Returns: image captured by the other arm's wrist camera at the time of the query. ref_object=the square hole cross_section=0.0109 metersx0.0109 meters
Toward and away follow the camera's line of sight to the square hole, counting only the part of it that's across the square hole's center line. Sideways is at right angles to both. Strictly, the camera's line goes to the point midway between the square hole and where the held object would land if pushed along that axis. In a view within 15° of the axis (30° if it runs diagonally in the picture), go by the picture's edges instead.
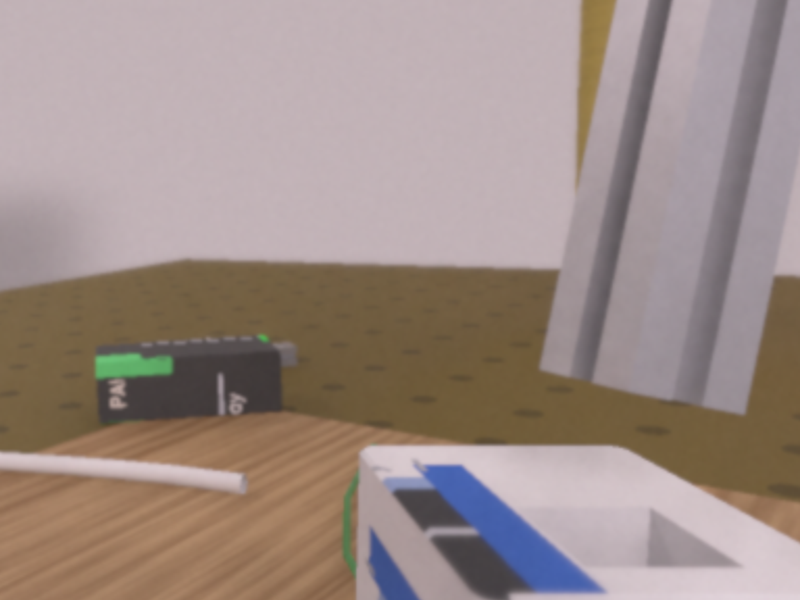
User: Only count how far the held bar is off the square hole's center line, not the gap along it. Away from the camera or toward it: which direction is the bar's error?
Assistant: Away from the camera.
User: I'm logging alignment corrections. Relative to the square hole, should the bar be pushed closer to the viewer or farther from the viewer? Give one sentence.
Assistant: It should be pushed closer to the viewer.
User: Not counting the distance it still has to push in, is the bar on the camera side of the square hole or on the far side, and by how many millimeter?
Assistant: On the far side, 5.6 mm.
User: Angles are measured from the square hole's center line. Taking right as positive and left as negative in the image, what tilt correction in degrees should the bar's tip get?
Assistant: 7.5°
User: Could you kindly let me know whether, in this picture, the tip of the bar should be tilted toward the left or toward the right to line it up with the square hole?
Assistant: The tip should be tilted toward the right.
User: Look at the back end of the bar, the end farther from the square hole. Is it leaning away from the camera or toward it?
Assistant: Away
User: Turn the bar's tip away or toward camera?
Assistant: away
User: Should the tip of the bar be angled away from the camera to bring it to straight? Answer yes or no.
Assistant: yes
